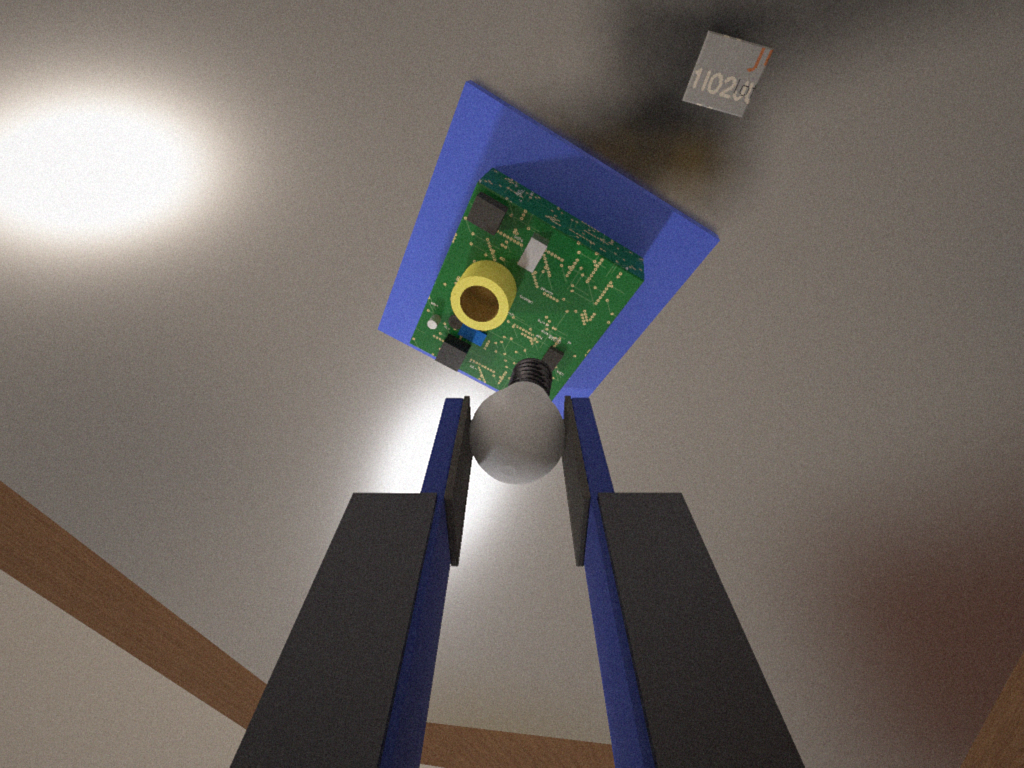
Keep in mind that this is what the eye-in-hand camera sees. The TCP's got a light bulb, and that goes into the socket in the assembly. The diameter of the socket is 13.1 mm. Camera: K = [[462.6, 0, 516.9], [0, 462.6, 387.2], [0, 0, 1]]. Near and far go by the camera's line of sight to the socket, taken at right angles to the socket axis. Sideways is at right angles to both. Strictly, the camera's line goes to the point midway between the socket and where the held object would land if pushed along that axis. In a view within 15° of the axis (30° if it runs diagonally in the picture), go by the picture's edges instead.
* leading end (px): (533,373)
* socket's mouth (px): (479,304)
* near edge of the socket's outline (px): (485,287)
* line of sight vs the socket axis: 31°
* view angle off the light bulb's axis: 36°
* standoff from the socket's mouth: 0.0221 m
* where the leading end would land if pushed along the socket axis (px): (544,335)

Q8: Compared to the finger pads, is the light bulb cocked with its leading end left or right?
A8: right

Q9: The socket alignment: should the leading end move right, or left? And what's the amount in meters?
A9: left, 0.0233 m

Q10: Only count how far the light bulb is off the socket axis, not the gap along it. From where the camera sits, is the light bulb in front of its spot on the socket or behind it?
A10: behind

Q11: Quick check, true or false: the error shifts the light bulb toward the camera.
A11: False
